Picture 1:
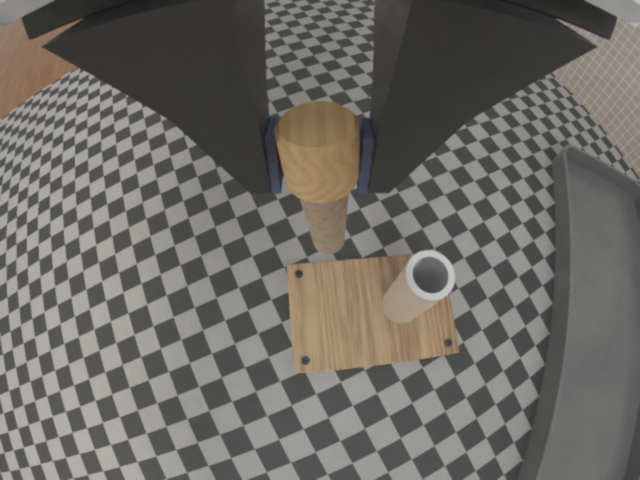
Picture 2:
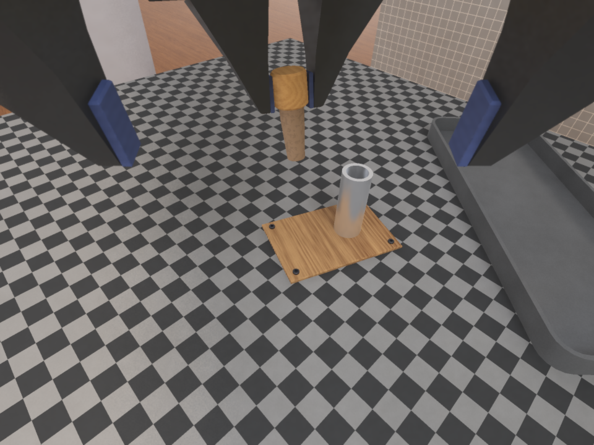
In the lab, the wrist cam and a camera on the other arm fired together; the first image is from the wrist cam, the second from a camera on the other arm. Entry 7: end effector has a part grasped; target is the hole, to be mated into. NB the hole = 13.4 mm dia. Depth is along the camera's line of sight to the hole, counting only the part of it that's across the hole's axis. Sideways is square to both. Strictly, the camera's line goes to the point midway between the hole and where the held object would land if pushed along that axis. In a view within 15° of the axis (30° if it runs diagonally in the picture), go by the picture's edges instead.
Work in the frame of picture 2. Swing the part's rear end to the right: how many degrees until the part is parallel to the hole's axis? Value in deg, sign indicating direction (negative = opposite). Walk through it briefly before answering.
Lower end at (296, 157)
30 mm back along its center line: (291, 102)
If it were straight, that would be at (298, 105)
The difference has a component of 7.8 px to the left
At about 2.0 px/mm, that's 7.8 / 2.0 = 3.9 mm
Its rear end leans asin(3.9 / 30) = 7° that way, so its lower end points to the right
=> +7
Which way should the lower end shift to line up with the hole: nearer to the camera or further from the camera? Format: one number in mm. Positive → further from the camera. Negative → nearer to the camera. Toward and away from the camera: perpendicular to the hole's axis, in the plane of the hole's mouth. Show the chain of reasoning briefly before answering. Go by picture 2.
Picture 2: lower end at (296, 157), hole at (357, 172)
Picture 1: lower end at (328, 240), hole at (430, 274)
Let g be the gap along the axis, d the offset away from picture 2's camera, and s the offset to the right in picture 2
s ≈ -35.5 mm
In picture 2 it looks 2.8 mm out along the axis: 0.82 g + 0.57 d + 0.06 s = 2.8
In picture 1 it looks -14.6 mm out along the axis: 0.43 g + 0.83 d + 0.36 s = -14.6
Solving: g = 11.8 mm, d = -8.3 mm
=> +8.3
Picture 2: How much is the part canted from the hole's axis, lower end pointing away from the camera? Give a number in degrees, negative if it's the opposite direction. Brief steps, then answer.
Lower end at (296, 157)
30 mm back along its center line: (291, 102)
If it were straight, that would be at (298, 105)
The difference has a component of 2.6 px further from the camera
At about 0.93 px/mm, that's 2.6 / 0.93 = 2.8 mm
Its rear end leans asin(2.8 / 30) = 5° that way, so its lower end points nearer to the camera
=> -5
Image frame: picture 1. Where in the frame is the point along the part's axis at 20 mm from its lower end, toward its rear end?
(324, 200)
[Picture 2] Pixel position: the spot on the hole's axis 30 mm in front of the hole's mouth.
(366, 125)
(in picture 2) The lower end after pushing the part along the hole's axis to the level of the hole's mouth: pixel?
(295, 174)
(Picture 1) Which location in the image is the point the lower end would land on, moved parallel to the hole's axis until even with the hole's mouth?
(327, 253)
